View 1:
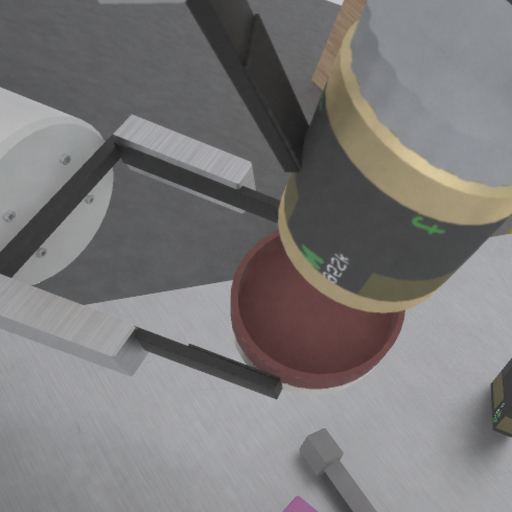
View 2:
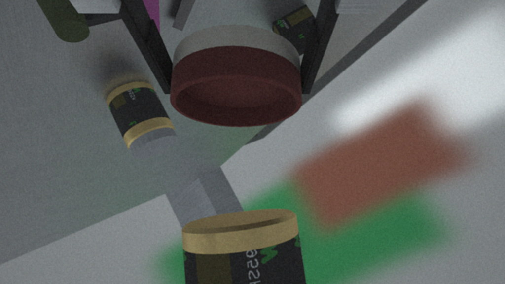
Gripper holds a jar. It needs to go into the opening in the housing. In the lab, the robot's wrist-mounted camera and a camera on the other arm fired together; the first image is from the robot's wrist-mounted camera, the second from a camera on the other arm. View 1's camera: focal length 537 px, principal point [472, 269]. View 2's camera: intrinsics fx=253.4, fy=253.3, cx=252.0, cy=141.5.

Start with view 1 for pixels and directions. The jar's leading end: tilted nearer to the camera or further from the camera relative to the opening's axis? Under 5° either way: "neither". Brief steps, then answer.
Leading end at [368, 234]
50 mm back along its center line: [427, 144]
If it were straight, that would be at [407, 149]
The difference has a component of 15.5 px further from the camera
At about 2.72 px/mm, that's 15.5 / 2.72 = 5.7 mm
Its tail end leans asin(5.7 / 50) = 7° that way, so its leading end points nearer to the camera
=> Nearer

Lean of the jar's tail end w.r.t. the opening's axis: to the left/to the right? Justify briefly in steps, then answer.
Leading end at [368, 234]
50 mm back along its center line: [427, 144]
If it were straight, that would be at [407, 149]
The difference has a component of 17.4 px to the right
At about 3.62 px/mm, that's 17.4 / 3.62 = 4.8 mm
Its tail end leans asin(4.8 / 50) = 6° that way, so its leading end points to the left
=> Right
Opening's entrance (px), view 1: [323, 296]
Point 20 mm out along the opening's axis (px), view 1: [330, 278]
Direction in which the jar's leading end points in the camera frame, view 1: [-0.48, 0.47, 0.74]
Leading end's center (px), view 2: [239, 217]
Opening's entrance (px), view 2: [236, 107]
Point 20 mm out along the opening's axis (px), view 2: [236, 140]
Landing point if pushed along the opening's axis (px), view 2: [240, 111]
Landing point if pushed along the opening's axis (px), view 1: [338, 299]
